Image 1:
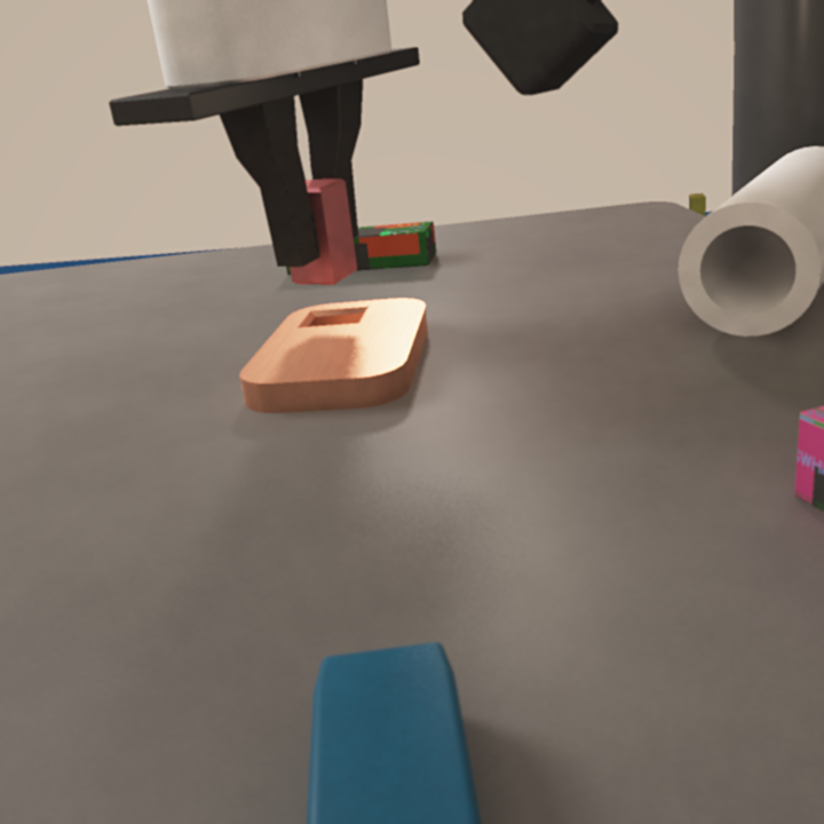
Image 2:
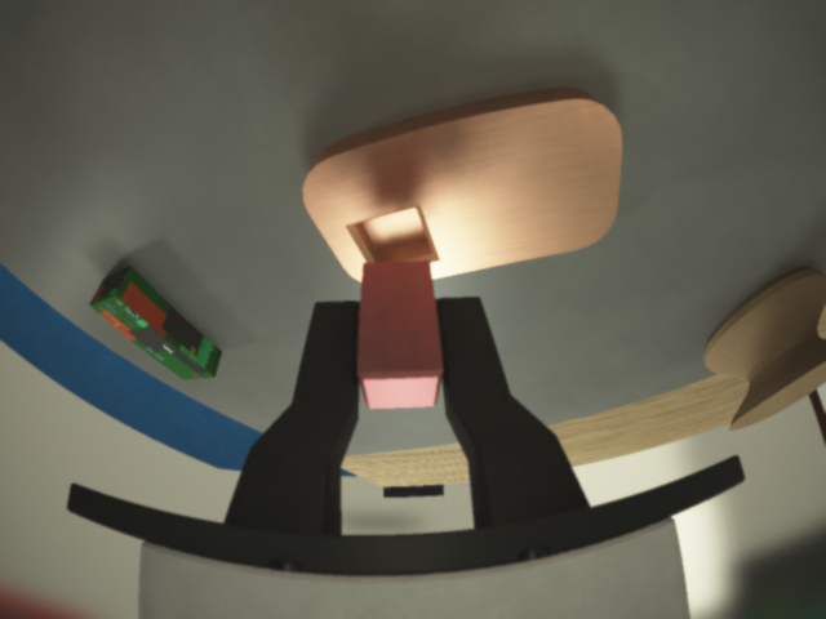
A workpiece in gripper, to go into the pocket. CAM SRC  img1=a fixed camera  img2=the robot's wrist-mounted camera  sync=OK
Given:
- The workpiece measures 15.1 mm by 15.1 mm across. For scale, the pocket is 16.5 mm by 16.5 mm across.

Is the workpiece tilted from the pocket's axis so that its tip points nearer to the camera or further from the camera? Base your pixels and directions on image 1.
further
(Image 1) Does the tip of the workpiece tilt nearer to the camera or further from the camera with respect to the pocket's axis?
further
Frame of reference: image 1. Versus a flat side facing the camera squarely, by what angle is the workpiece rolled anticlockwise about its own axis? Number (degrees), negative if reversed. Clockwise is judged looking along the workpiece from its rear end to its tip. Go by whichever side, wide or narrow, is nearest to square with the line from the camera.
-32
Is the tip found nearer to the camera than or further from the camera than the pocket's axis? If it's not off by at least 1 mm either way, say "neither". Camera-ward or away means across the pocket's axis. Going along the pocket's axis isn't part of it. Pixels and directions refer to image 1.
neither
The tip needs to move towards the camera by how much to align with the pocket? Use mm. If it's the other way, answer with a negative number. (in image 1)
-0.5
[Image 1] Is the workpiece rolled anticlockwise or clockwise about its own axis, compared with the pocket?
clockwise
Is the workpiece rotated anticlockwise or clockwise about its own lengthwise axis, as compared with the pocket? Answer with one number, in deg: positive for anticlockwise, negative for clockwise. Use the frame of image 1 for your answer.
-18
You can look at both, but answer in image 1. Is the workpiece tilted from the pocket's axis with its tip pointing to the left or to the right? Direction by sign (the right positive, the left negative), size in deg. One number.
0
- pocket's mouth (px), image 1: (334, 316)
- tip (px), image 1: (325, 278)
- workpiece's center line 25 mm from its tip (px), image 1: (313, 198)
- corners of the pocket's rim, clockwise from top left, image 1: (314, 311), (363, 307), (354, 322), (303, 326)
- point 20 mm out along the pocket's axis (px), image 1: (325, 255)
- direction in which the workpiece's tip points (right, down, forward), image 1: [0.11, 0.90, 0.42]
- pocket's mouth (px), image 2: (394, 243)
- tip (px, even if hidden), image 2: (397, 281)
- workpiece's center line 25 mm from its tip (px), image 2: (400, 374)
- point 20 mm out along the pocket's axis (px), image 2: (392, 303)
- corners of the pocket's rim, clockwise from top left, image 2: (353, 228), (415, 212), (433, 258), (377, 270)
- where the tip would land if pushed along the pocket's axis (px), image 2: (398, 245)
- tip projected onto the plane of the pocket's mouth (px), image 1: (331, 317)
